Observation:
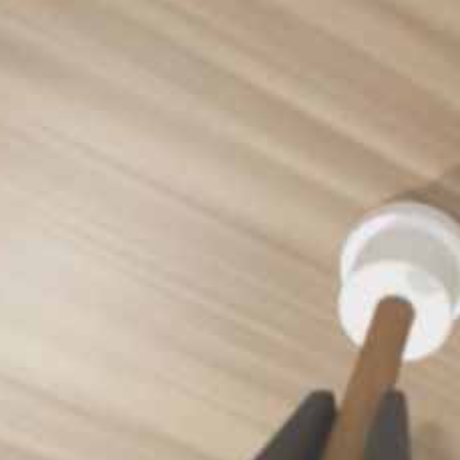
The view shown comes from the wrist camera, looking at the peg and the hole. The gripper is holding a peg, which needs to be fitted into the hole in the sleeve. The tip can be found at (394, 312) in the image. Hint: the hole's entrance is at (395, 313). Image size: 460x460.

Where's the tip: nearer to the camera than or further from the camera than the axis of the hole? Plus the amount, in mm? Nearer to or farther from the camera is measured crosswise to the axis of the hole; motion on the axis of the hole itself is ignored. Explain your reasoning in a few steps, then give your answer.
Tip at (394, 312), hole at (395, 313)
Gap along the axis ≈ 5.0 mm
Pushed straight in, it lands at (400, 295)
Its miss has a component of 18.3 px nearer to the camera
Scale that way ≈ 5.9 px/mm
Offset = 18.3 / 5.9 = 3.1 mm
Answer: nearer, 3.1 mm

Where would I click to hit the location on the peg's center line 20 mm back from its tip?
(370, 389)

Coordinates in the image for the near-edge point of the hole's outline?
(400, 296)

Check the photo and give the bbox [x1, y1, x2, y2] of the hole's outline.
[374, 294, 416, 331]

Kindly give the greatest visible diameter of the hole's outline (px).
42 px

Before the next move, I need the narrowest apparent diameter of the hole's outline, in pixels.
36 px

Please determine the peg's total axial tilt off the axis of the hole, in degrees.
0°
